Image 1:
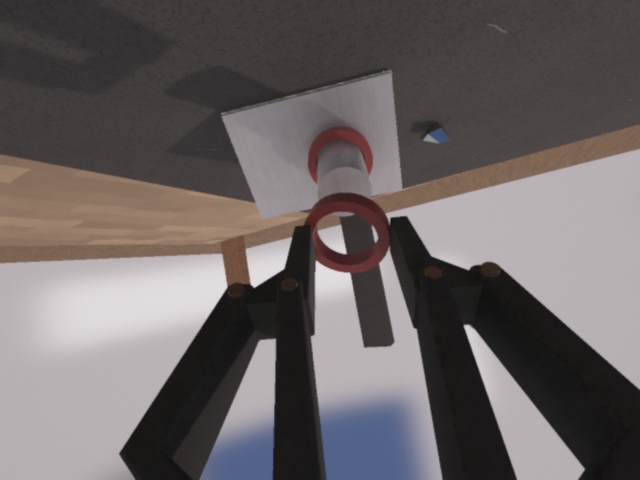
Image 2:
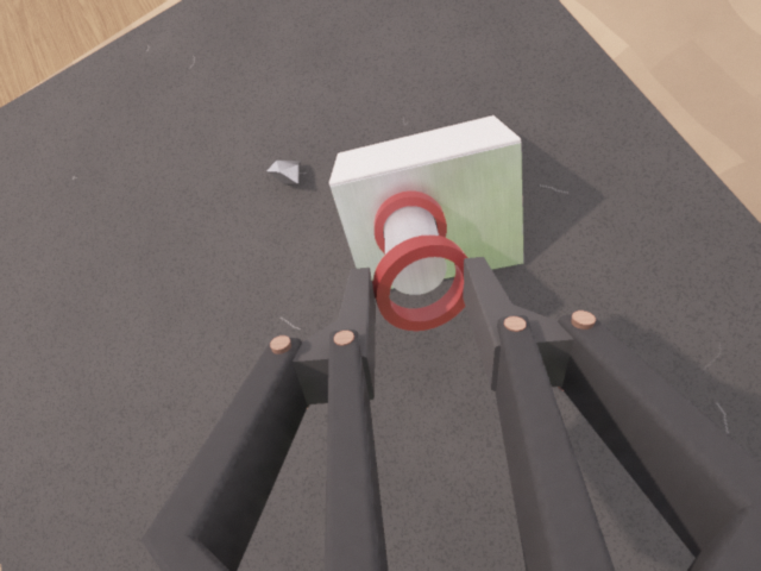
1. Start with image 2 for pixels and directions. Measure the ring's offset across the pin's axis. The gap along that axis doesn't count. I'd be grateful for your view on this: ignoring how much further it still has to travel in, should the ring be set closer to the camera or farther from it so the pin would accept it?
farther
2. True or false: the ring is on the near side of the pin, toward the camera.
True
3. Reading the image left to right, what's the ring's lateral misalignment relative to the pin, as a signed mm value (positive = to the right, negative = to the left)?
+1 mm
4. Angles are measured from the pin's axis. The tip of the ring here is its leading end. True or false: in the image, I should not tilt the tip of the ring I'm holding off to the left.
True
